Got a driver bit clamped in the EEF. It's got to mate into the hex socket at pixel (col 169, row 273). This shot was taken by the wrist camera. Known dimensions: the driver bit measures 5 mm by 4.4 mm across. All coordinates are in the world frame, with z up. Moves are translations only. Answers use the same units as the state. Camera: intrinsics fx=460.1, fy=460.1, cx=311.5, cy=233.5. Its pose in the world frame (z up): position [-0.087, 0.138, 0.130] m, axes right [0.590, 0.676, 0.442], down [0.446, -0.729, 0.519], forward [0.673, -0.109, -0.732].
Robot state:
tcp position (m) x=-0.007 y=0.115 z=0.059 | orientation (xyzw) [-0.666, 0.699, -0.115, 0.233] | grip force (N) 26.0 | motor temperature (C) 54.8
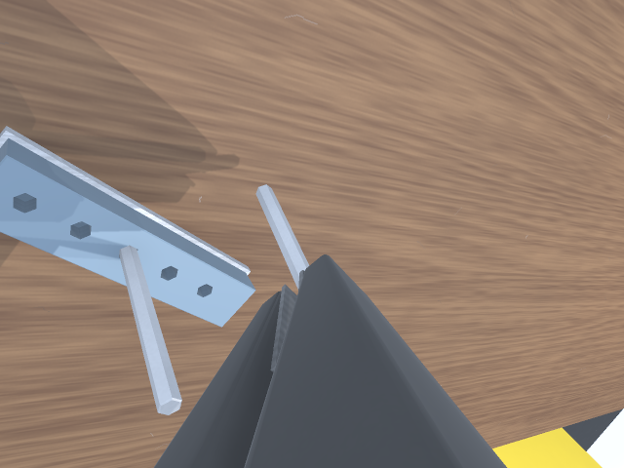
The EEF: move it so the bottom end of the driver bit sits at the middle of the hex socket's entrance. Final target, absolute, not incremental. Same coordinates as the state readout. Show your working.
Now at x=-0.007 y=0.115 z=0.059
Move by x=-0.004 y=-0.038 z=-0.003
x: -0.007 - 0.004 = -0.011
y: 0.115 - 0.038 = 0.077
z: 0.059 - 0.003 = 0.056
Final answer: x=-0.011 y=0.077 z=0.056
